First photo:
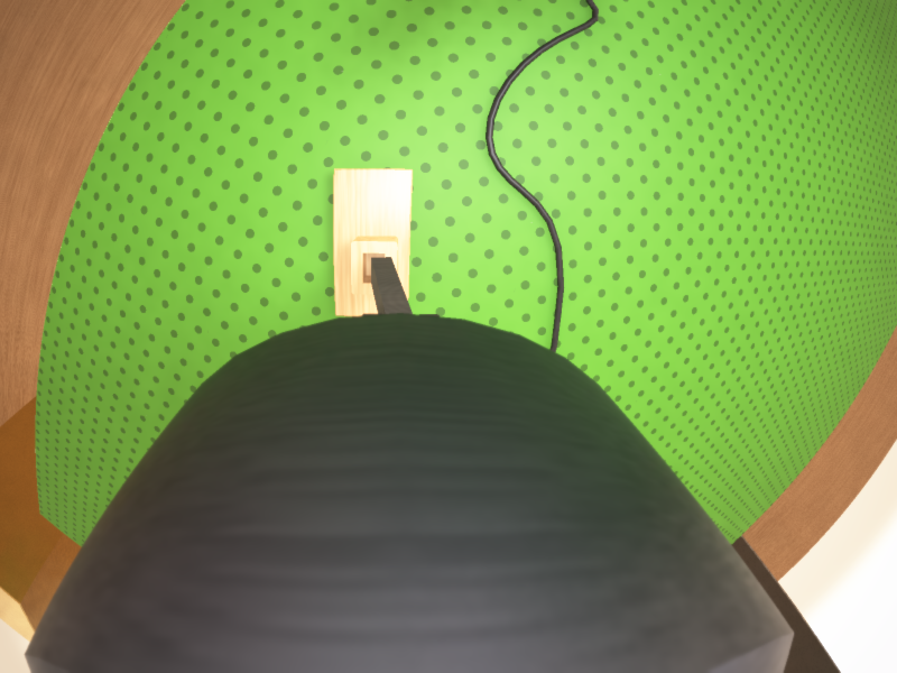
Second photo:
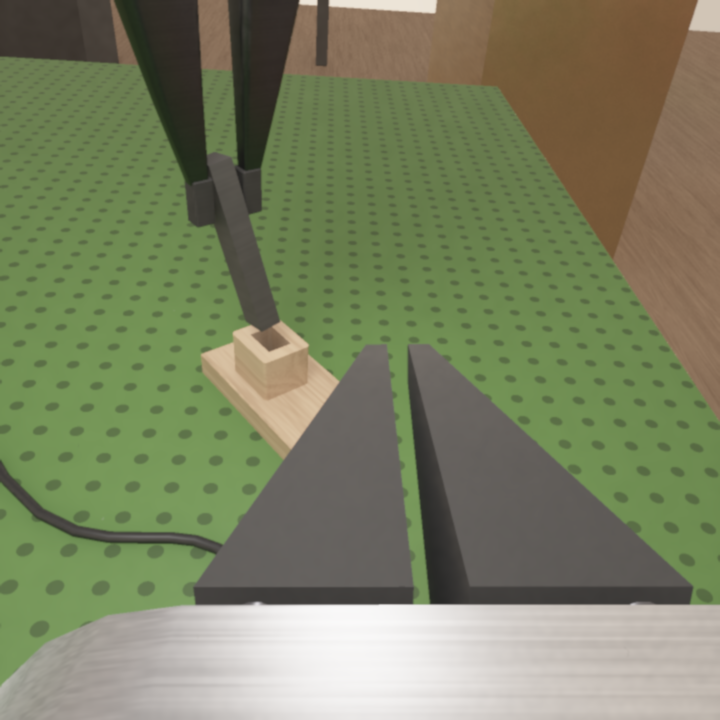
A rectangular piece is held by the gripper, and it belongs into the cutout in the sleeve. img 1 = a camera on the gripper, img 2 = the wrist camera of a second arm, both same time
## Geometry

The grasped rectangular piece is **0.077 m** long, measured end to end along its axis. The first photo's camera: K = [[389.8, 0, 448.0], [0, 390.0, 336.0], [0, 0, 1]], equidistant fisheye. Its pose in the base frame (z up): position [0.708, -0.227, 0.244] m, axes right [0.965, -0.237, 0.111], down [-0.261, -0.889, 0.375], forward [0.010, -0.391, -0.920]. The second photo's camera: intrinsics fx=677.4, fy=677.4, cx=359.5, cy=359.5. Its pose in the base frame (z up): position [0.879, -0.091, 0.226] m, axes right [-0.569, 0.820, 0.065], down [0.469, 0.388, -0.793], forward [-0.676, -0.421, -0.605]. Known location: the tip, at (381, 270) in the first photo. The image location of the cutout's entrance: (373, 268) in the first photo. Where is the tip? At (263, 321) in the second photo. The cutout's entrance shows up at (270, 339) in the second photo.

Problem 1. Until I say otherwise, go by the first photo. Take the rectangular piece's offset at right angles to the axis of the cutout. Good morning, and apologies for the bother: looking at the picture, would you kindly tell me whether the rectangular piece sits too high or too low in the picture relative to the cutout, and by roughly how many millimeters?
Too high, by 1 mm
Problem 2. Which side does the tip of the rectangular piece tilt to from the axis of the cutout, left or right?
Left
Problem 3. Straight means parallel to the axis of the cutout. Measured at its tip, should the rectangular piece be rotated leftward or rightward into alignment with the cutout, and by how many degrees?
Rightward, 9°
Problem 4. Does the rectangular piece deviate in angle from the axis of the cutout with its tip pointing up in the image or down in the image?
Up
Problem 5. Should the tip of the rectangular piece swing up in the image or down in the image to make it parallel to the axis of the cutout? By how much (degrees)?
11° down
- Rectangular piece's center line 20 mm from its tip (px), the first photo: (386, 287)
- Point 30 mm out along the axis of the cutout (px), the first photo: (369, 281)
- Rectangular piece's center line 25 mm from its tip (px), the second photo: (248, 274)
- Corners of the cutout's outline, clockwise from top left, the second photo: (250, 334), (271, 326), (291, 343), (269, 352)
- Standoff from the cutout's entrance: 12 mm
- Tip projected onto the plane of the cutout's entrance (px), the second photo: (263, 343)
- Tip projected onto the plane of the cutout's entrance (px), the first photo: (382, 265)
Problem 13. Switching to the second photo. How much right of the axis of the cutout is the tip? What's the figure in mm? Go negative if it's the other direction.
-3
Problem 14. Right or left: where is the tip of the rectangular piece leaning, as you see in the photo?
right
